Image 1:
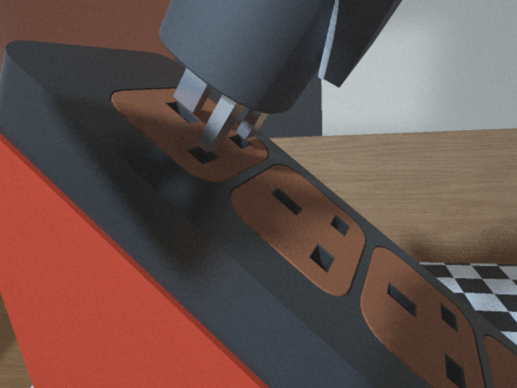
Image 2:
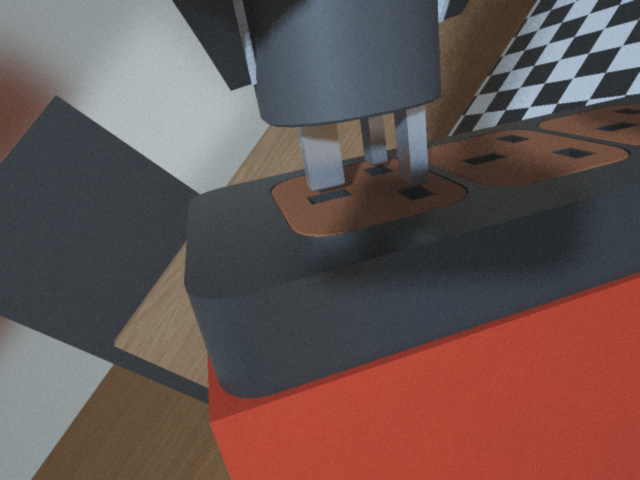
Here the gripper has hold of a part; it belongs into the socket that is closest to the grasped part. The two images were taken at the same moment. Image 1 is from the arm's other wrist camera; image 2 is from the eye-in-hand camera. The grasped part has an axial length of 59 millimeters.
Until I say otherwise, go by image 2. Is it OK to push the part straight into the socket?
Yes. It's lined up and straight, so guide it straight in.
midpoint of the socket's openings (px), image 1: [200, 127]
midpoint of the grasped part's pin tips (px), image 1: [204, 120]
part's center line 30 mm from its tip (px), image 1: [255, 27]
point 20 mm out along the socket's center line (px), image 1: [232, 69]
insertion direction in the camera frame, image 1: [-0.53, 0.70, 0.48]
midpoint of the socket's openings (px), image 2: [358, 189]
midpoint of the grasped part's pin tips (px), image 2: [356, 179]
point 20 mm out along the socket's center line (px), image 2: [347, 103]
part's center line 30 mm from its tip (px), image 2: [338, 41]
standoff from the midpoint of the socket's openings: 2 mm
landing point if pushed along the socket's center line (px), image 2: [357, 189]
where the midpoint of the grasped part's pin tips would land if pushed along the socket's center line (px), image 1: [200, 127]
